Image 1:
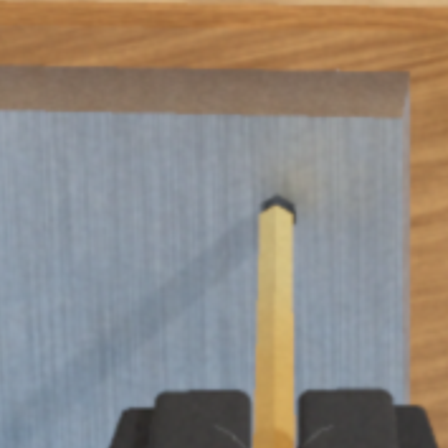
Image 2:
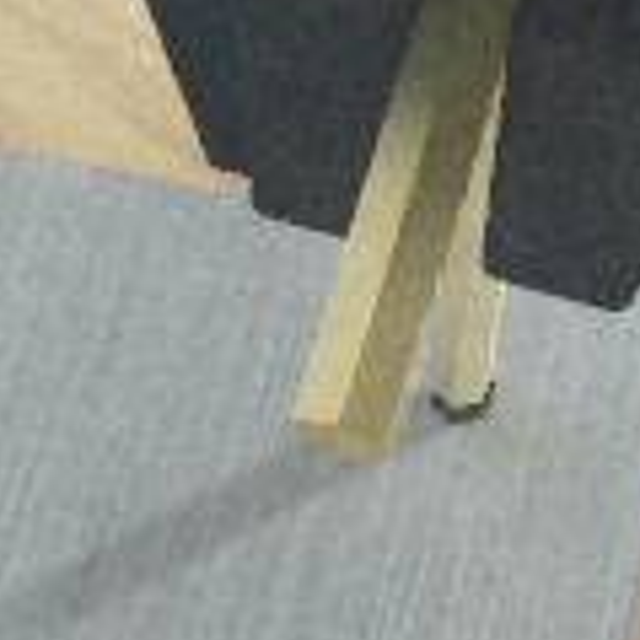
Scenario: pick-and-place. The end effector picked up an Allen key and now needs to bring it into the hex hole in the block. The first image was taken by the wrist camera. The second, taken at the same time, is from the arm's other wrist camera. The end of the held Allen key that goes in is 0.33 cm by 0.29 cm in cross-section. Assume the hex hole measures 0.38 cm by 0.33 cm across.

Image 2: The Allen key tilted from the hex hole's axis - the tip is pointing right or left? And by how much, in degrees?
5.1° left

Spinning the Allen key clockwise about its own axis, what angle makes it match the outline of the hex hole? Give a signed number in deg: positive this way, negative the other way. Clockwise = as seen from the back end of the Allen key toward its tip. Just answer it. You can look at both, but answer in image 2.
-1.7

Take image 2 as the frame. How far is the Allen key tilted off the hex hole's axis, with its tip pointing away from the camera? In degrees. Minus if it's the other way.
6.5

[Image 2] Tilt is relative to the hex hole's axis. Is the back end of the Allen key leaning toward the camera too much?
Yes
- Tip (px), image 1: (275, 221)
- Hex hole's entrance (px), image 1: (277, 214)
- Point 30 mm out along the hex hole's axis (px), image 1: (224, 375)
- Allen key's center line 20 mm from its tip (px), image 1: (274, 339)
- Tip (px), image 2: (461, 380)
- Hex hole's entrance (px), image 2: (461, 394)
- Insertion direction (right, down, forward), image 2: [0.01, 0.47, 0.88]
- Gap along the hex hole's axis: 1.8 mm
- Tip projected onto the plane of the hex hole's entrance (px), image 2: (463, 393)
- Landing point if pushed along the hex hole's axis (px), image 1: (278, 213)
